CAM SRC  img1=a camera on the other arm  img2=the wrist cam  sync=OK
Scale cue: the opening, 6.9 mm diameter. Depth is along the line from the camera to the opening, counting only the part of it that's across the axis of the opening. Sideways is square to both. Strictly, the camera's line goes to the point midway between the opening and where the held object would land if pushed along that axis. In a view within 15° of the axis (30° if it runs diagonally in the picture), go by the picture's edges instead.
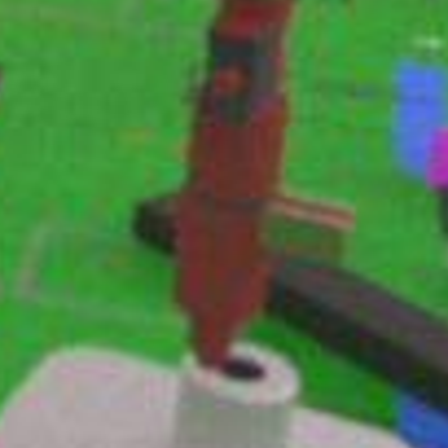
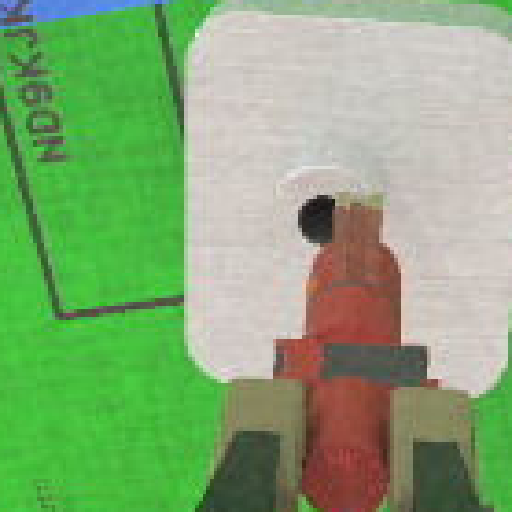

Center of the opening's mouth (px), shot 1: (240, 369)
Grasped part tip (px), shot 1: (207, 366)
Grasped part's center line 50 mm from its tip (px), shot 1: (247, 51)
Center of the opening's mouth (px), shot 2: (323, 221)
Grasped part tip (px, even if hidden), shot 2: (357, 251)
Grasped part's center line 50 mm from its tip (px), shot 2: (349, 392)
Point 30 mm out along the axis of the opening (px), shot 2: (302, 293)
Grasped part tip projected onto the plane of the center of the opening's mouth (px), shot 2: (358, 246)
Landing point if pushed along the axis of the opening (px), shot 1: (205, 377)

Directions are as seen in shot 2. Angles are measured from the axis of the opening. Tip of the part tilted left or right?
Left

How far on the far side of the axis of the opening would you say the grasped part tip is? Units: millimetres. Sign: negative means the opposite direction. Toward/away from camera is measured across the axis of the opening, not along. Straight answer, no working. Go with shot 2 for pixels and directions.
2.4

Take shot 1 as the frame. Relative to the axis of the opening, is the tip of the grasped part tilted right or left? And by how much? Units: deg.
Right, 1°

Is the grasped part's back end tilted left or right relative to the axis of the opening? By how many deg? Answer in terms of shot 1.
Left, 1°
